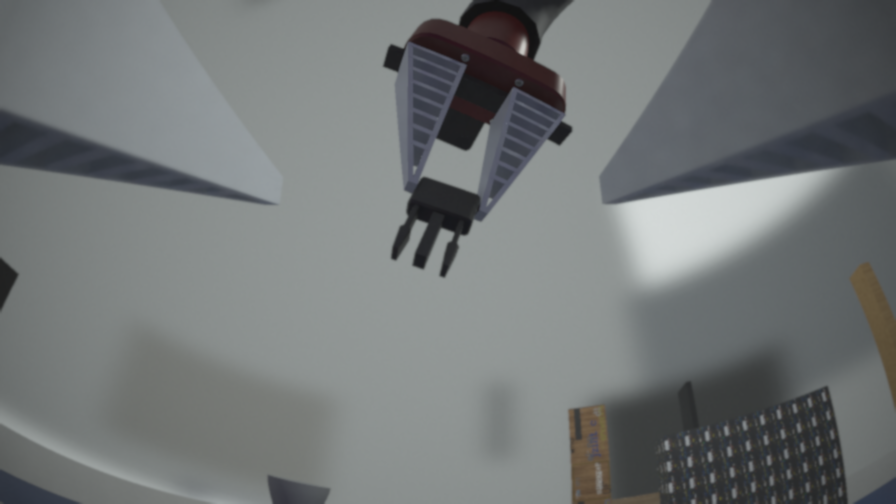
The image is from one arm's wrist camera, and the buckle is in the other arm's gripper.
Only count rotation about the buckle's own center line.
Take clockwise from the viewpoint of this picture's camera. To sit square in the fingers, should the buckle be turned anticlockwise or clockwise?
Clockwise
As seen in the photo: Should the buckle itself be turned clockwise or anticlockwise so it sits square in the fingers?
Clockwise
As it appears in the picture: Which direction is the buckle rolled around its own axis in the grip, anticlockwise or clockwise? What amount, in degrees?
Anticlockwise, 10°
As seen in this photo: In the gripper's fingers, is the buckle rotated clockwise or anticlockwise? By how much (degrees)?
Anticlockwise, 10°
